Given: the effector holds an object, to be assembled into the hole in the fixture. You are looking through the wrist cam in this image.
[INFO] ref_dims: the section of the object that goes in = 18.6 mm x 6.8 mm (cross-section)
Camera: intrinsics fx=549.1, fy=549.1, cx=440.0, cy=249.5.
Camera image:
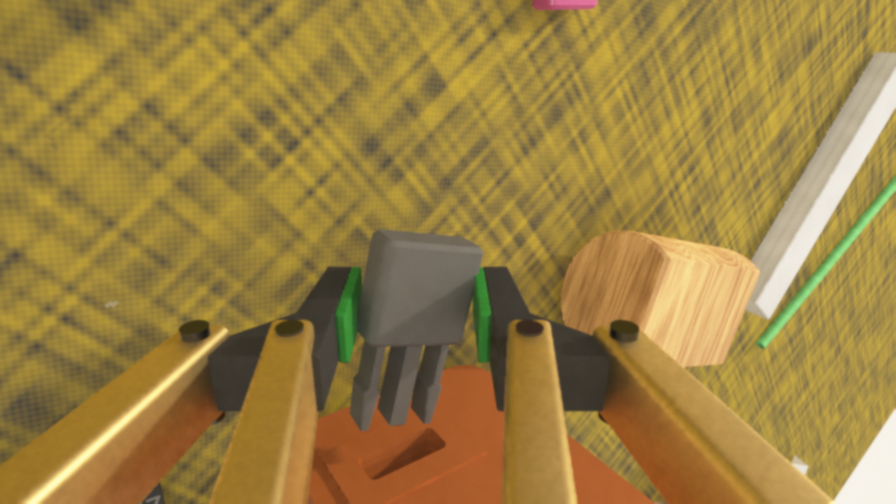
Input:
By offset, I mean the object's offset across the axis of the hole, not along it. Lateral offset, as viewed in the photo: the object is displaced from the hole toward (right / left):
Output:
Left
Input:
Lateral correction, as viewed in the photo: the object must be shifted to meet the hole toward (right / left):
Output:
Right
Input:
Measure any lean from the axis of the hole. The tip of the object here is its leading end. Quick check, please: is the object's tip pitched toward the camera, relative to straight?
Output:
Yes
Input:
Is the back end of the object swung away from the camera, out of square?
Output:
Yes
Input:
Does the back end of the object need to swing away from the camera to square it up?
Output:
No
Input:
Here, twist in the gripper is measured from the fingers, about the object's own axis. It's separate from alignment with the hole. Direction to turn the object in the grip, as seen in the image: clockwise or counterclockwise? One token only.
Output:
clockwise
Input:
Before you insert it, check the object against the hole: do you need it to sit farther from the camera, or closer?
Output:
Farther
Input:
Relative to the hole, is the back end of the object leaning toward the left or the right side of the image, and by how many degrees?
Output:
Toward the right side, 13.3 degrees
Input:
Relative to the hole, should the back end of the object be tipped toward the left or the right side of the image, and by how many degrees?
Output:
Toward the left side, 13.3 degrees
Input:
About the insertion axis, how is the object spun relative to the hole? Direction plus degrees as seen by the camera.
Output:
CW 5.0°
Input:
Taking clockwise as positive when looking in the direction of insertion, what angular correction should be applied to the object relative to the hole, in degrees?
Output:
-5.0°
